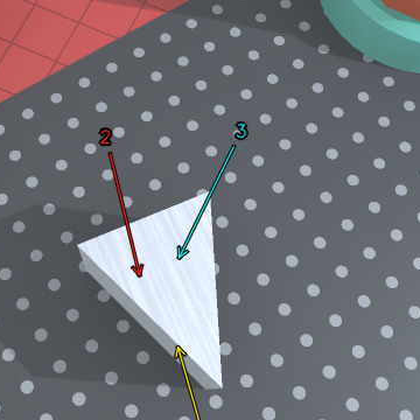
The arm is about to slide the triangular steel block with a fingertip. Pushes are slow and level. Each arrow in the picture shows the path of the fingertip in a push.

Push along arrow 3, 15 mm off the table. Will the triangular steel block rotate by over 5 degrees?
No.
